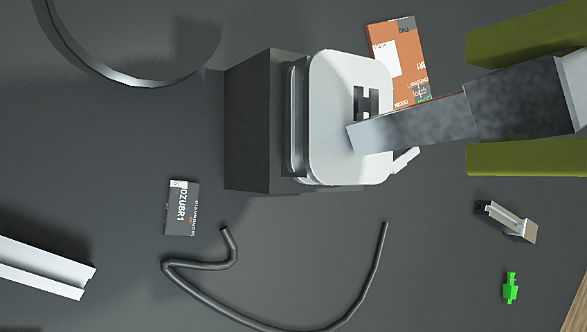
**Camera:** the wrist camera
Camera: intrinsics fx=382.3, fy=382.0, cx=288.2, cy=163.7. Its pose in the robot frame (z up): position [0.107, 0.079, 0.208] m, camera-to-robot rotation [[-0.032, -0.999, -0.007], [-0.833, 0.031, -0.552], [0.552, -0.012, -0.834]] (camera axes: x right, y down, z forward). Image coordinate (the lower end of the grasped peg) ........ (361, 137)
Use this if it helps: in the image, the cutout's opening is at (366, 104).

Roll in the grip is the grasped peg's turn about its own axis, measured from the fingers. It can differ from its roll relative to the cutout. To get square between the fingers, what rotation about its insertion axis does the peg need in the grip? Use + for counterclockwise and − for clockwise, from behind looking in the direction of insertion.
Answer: -21°

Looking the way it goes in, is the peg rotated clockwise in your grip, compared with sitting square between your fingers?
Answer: No

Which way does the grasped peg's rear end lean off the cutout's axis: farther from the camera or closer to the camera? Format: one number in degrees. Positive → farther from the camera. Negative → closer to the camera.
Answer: -2

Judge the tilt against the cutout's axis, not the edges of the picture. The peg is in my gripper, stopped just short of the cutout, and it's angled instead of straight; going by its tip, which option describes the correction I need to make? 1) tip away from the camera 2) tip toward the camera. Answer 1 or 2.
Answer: 2

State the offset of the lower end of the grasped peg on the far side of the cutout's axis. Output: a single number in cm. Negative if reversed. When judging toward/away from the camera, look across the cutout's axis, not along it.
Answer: -0.8

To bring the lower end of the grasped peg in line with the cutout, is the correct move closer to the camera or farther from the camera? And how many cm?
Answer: farther, 0.8 cm

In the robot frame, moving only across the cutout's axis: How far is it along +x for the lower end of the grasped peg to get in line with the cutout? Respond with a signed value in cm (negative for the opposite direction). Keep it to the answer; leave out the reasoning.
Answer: 1.5

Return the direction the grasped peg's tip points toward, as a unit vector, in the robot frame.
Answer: [-0.09, -0.05, -0.99]

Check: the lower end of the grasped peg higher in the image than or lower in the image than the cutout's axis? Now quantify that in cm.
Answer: lower, 1.5 cm

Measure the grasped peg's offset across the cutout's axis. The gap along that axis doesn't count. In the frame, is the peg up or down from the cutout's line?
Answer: It's down from the line in the frame.

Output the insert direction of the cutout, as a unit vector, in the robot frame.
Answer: [0.00, 0.00, -1.00]

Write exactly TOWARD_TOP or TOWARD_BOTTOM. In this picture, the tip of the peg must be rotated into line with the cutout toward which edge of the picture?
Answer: TOWARD_TOP

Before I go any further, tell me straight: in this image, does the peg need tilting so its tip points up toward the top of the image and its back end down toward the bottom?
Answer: Yes

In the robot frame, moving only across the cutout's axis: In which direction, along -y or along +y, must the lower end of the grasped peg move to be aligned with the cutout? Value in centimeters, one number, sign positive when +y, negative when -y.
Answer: -0.6

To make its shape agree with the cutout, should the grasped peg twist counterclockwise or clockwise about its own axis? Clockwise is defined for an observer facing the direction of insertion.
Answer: clockwise

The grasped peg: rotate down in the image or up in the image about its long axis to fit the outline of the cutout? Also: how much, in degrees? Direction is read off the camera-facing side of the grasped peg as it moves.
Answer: up, 20°

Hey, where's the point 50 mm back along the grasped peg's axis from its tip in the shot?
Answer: (457, 114)

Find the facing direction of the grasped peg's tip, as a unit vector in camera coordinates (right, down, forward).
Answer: [-0.50, 0.10, 0.86]

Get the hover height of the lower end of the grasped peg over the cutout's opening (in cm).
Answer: 0.2 cm

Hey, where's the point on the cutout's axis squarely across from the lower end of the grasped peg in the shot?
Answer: (369, 104)

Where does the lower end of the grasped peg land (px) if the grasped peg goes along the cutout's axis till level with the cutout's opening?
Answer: (358, 137)
